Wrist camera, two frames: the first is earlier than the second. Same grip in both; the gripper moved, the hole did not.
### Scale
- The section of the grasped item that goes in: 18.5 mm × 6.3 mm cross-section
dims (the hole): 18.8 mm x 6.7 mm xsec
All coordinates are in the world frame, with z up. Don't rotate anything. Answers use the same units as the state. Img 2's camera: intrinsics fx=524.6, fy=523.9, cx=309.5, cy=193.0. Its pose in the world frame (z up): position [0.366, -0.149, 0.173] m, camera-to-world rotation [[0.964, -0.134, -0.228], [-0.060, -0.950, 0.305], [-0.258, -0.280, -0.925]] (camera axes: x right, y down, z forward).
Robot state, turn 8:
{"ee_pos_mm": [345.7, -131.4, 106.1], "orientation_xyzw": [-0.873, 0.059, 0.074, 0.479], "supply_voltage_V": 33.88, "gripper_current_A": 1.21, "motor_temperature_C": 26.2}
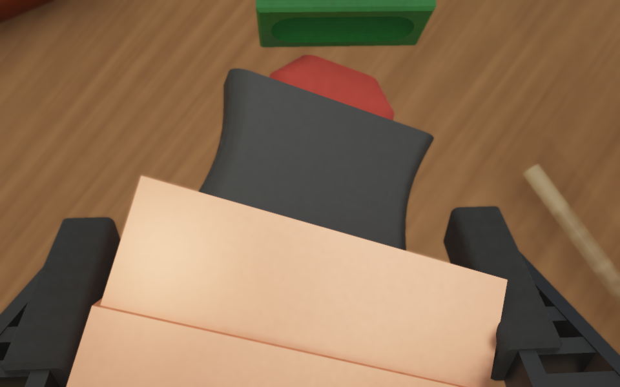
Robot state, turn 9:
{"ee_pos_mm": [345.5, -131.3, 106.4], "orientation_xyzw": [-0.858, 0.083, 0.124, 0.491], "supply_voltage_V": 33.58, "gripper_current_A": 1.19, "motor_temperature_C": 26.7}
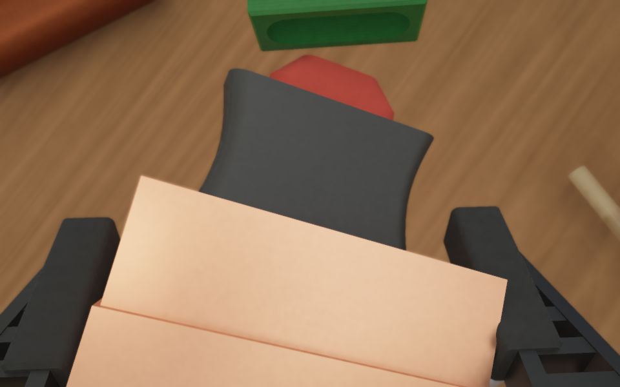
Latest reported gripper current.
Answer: 1.19 A

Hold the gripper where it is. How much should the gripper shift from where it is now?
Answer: [0.0, 0.0, 0.0]

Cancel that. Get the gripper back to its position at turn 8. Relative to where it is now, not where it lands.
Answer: [0.2, -0.1, -0.3]
